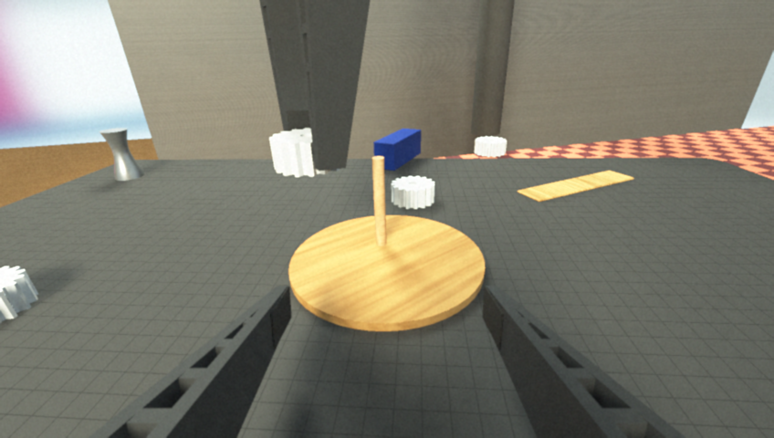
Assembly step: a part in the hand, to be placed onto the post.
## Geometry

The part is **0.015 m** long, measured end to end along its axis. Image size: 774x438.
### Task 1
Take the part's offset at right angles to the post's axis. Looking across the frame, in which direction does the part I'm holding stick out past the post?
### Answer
To the left.
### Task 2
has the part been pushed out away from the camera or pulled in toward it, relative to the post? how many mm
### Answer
pulled in toward the camera, 14 mm
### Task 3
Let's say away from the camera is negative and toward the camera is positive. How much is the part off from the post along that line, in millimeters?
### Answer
+14 mm
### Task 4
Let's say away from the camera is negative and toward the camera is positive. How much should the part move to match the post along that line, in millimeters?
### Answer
-14 mm
